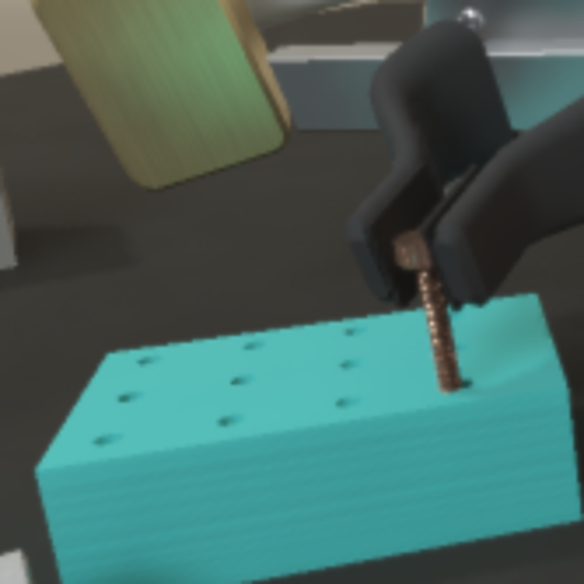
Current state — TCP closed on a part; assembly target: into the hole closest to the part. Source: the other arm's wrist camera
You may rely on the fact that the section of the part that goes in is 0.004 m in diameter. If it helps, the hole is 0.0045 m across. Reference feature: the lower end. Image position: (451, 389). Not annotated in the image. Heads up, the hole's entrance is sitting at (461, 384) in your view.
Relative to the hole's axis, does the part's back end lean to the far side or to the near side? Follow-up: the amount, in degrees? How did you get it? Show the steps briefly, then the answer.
If it were straight, the part would be seen about 69° from end-on
It's seen about 67° from end-on
Its back end leans 69 - 67 = 2° to the near side, so its lower end points to the far side
So: Near side, 2 degrees
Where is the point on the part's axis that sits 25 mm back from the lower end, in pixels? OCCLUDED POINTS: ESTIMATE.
(426, 251)
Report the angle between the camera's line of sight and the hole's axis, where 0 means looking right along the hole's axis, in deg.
69 degrees
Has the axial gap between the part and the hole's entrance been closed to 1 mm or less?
Yes
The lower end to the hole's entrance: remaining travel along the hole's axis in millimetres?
0.2 mm
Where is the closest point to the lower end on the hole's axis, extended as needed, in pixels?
(460, 383)
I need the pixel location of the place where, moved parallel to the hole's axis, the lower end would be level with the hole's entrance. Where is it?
(451, 390)
